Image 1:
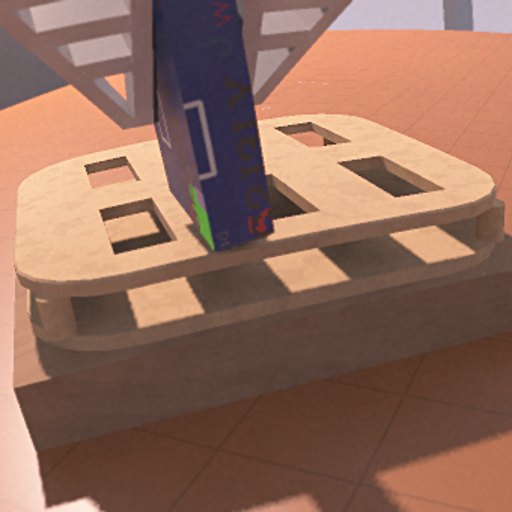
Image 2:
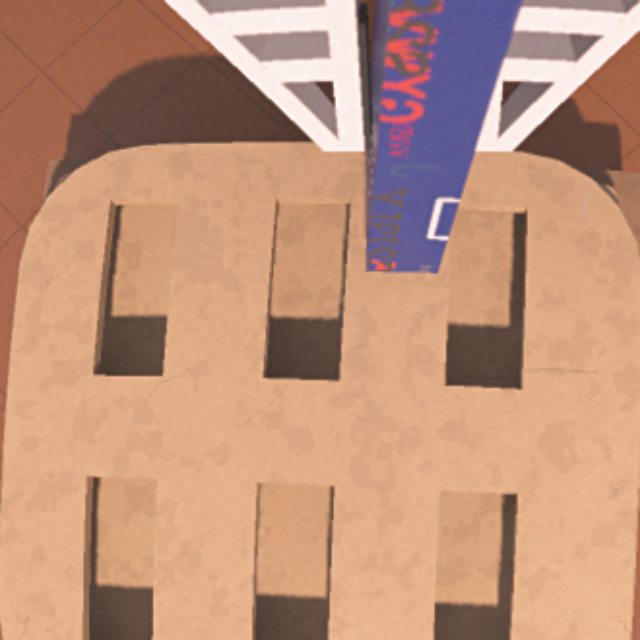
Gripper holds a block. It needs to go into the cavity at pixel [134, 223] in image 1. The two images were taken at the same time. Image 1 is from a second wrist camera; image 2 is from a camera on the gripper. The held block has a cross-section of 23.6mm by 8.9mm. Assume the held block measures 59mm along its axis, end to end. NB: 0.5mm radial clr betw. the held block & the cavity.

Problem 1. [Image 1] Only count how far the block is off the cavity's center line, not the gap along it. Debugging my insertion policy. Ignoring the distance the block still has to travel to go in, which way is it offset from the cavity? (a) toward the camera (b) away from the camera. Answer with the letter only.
a

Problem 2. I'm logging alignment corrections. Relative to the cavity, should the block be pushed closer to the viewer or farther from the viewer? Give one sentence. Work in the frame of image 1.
It should be pushed farther from the viewer.

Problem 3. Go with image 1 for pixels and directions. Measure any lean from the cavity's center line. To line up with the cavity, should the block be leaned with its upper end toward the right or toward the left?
Its upper end should be leaned toward the right.

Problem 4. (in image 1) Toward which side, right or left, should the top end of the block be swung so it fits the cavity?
right

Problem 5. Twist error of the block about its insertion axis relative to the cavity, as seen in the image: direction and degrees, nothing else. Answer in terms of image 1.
counterclockwise 2.8°

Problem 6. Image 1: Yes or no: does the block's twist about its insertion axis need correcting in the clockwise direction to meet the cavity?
Yes

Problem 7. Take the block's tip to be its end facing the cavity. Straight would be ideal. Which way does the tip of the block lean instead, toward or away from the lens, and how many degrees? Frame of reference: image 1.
Away from the lens, 6.9°

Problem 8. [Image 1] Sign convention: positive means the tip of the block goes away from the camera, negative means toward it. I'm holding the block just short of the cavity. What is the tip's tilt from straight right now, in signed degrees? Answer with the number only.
6.9

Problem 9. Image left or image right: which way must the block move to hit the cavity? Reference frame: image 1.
Image left

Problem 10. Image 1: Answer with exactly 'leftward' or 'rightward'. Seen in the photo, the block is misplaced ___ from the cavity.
rightward
